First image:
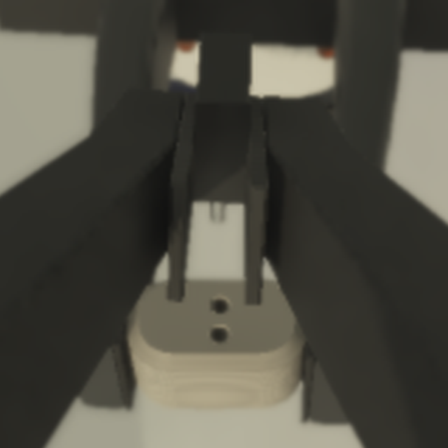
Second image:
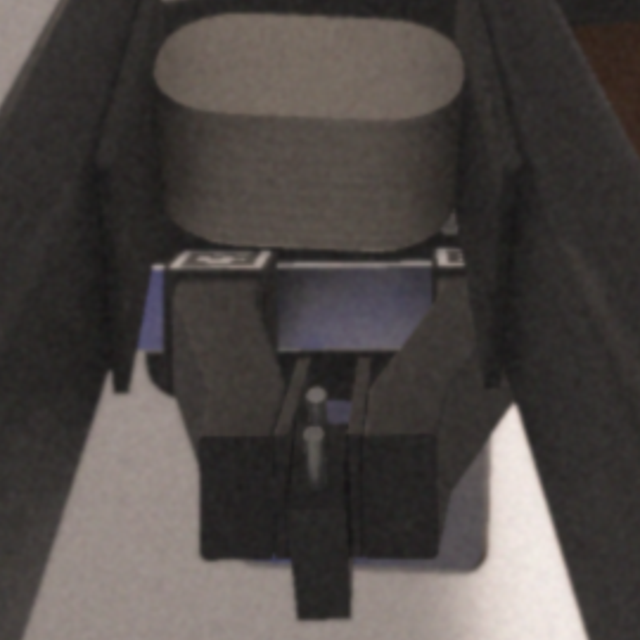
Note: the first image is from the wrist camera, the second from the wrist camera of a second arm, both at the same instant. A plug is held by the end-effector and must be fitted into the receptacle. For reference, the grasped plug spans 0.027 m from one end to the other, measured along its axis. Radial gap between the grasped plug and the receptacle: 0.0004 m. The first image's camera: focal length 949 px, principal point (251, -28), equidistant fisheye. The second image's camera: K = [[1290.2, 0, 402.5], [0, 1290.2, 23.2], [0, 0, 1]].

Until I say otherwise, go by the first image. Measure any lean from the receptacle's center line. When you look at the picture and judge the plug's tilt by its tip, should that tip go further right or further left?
The tip should go further right.
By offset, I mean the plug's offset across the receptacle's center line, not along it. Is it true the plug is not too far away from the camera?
No
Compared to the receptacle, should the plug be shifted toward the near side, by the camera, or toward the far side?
Toward the near side, 4.4 mm.
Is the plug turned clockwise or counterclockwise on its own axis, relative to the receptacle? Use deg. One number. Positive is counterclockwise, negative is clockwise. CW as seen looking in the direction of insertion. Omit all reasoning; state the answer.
-2
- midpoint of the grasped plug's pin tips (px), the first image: (218, 202)
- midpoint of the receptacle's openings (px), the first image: (219, 319)
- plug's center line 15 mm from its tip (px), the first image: (221, 131)
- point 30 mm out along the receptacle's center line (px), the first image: (214, 202)
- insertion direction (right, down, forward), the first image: [0.00, 0.77, 0.64]
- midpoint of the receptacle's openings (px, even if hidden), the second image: (315, 202)
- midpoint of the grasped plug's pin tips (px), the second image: (315, 414)
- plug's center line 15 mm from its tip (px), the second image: (321, 509)
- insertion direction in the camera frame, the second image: [0.04, -0.86, -0.51]
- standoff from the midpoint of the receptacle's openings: 23.9 mm
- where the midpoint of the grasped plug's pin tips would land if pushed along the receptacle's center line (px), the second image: (315, 232)
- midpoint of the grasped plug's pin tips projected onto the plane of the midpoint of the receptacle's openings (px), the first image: (222, 294)
